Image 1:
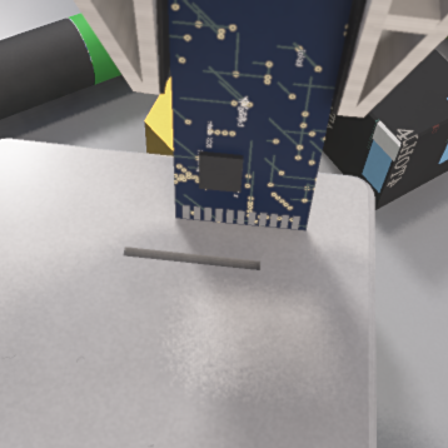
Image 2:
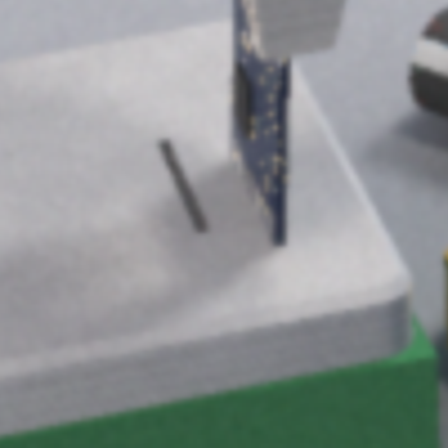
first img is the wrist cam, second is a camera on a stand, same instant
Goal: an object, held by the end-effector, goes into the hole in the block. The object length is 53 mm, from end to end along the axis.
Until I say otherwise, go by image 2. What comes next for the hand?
Swing the object's upper end 5° left and 2° towards the camera, pivoting on its leading end. Move the object 10.2 mm left and 6.1 mm away from the camera. Then push it straight in.
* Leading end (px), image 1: (241, 221)
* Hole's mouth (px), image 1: (192, 258)
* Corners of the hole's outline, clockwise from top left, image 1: (124, 246), (260, 261), (259, 270), (123, 255)
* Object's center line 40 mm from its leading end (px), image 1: (256, 39)
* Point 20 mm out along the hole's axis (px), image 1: (193, 191)
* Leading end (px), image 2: (257, 201)
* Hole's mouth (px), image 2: (182, 185)
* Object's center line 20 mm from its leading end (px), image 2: (260, 74)
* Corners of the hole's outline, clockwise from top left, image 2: (156, 141), (169, 138), (210, 231), (197, 233)
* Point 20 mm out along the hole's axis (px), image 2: (172, 63)
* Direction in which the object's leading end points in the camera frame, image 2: [0.02, 0.88, 0.48]
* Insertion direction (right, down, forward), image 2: [0.10, 0.85, 0.51]
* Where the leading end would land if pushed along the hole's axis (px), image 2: (258, 203)
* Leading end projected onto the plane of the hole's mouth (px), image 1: (240, 223)
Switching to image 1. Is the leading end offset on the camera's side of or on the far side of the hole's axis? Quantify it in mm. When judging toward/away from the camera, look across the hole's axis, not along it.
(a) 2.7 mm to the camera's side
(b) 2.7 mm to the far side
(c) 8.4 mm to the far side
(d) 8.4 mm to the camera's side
c
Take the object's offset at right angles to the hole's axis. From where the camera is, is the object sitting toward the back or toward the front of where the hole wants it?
back
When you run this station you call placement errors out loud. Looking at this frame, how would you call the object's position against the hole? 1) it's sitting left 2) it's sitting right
2
